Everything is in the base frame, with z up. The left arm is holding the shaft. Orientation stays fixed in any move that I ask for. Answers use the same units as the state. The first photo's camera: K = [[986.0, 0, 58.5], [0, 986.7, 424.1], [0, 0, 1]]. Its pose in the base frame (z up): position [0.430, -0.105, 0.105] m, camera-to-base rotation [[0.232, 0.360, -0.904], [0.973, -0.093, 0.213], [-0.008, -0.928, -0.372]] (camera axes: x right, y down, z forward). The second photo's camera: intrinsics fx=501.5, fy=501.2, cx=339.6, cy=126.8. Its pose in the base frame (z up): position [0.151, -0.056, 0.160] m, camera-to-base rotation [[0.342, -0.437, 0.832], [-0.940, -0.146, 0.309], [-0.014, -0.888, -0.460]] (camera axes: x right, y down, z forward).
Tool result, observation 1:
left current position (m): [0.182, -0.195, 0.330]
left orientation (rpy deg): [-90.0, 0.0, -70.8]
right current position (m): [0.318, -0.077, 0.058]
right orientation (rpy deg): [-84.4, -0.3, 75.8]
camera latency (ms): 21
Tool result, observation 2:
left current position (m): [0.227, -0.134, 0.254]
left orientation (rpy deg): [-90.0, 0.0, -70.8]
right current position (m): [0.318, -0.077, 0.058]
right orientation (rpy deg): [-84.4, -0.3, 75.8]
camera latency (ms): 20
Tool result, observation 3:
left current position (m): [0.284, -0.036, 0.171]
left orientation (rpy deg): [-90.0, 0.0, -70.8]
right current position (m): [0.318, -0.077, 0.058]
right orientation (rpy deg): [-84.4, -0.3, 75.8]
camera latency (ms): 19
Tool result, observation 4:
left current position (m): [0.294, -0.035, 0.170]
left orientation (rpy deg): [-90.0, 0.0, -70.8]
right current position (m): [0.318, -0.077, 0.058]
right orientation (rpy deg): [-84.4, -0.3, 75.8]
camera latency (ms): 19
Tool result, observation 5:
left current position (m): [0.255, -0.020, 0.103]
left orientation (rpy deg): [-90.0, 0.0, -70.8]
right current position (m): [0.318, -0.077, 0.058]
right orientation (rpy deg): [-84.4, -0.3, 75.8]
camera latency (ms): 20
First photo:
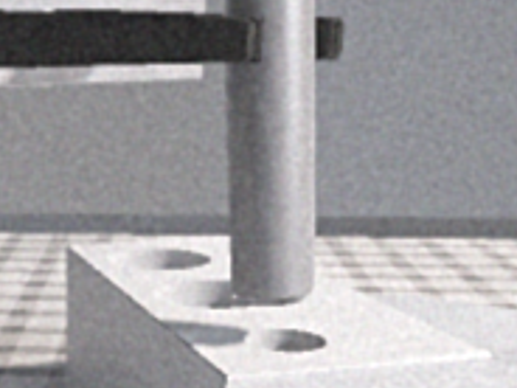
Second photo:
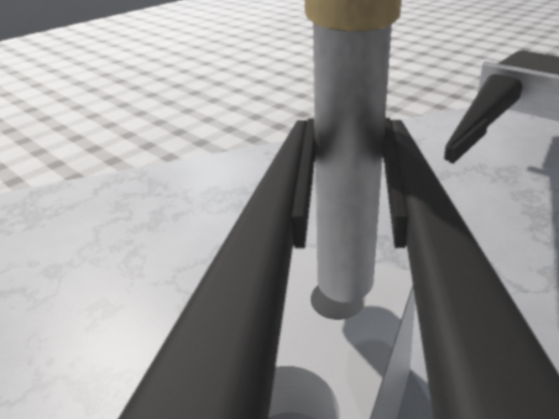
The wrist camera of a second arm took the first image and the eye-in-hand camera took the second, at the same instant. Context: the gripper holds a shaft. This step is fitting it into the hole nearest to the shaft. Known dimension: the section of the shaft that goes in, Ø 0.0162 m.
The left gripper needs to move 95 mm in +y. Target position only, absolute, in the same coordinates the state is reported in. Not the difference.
[0.255, 0.075, 0.103]
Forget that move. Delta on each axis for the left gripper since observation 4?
[-0.039, 0.015, -0.067]
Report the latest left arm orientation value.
[-90.0, 0.0, -70.8]
